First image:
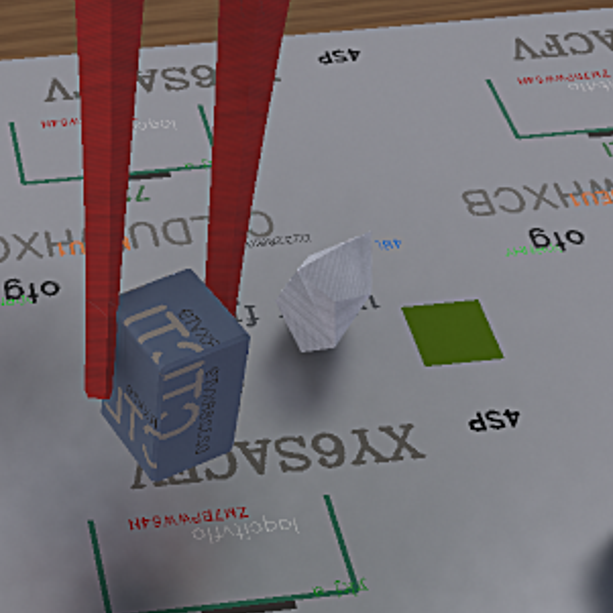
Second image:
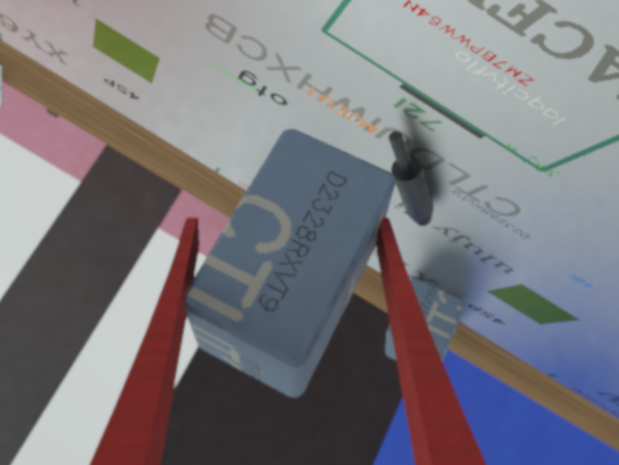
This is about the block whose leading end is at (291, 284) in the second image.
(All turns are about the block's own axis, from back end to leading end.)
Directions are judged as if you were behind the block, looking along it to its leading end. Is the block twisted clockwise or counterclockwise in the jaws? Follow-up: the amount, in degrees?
clockwise, 28 degrees
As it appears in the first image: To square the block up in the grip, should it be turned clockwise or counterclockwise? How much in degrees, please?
clockwise, 28 degrees
